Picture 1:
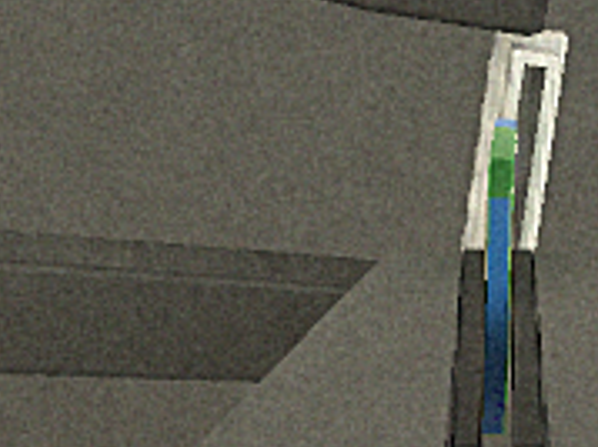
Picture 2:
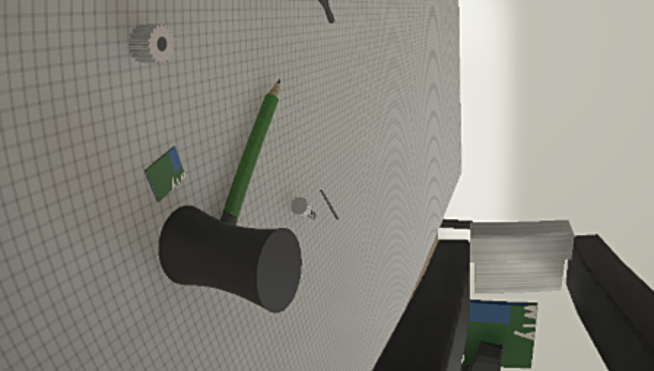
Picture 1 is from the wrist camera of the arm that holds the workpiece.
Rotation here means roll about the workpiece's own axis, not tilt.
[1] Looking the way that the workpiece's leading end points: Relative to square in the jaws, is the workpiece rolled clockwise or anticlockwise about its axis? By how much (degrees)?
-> clockwise, 2°

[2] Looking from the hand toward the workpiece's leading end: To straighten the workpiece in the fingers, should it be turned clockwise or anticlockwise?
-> anticlockwise

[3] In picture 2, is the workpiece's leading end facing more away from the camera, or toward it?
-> toward
